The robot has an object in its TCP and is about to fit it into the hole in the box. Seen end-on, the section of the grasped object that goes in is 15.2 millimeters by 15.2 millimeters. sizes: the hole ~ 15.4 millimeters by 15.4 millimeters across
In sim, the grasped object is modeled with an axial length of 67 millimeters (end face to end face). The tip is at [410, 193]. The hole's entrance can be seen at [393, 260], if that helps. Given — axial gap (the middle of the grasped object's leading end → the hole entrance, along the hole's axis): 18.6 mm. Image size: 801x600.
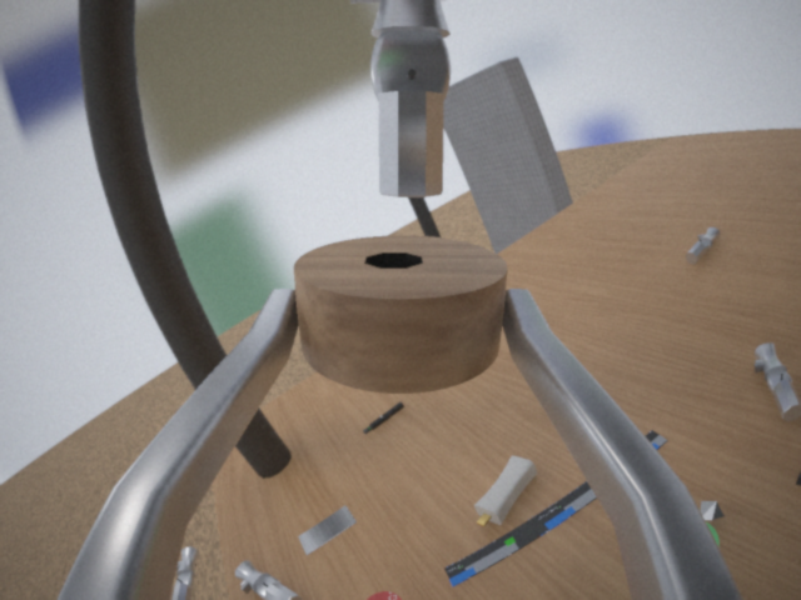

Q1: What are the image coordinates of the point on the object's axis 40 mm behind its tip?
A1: [410, 33]

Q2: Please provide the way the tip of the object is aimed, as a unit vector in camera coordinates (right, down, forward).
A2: [0.00, 0.93, 0.37]

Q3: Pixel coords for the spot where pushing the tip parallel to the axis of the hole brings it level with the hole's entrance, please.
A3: [410, 265]

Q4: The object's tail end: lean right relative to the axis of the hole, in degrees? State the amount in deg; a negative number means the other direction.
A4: 0

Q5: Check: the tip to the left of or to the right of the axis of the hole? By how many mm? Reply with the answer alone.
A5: right, 4 mm

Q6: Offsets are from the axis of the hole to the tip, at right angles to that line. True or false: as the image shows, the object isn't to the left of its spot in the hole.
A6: True

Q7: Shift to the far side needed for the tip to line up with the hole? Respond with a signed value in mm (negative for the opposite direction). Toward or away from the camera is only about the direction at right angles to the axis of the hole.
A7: 5
